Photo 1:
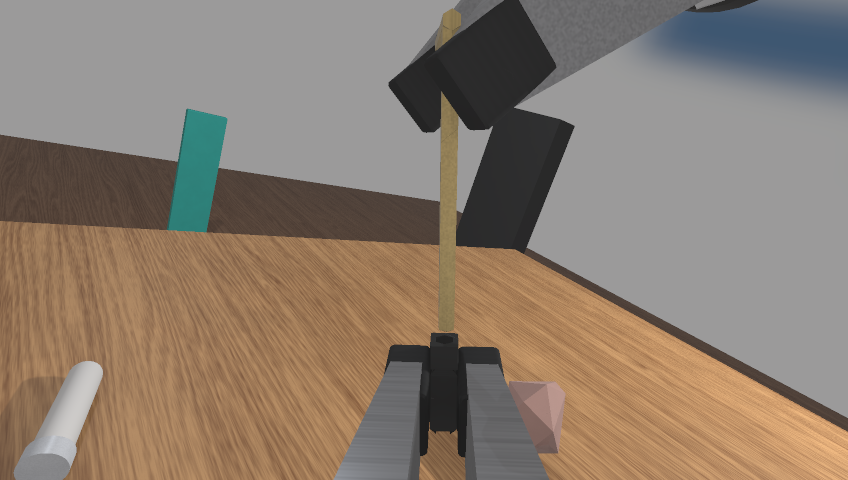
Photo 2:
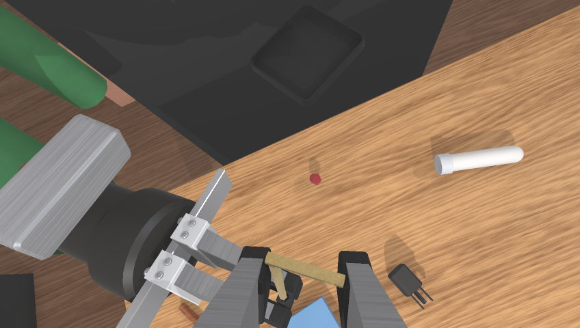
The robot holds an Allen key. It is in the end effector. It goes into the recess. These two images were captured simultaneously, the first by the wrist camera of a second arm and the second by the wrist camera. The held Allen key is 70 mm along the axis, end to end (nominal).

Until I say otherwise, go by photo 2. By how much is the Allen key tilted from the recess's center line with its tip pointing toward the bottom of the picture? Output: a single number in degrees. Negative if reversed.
0

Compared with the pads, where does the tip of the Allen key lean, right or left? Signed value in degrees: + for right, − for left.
0

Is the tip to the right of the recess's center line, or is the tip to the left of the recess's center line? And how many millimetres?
left, 0.6 mm
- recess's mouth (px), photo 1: [444, 339]
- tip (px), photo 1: [446, 328]
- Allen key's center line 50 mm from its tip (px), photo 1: [449, 113]
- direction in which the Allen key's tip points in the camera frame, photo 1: [0.00, 0.98, 0.22]
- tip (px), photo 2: [283, 296]
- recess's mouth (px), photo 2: [284, 296]
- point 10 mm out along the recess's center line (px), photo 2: [283, 293]
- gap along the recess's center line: 3.1 mm
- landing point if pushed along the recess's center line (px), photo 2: [283, 297]
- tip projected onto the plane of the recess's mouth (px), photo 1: [445, 340]

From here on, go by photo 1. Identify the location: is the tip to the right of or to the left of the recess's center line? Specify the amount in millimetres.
right, 0.4 mm
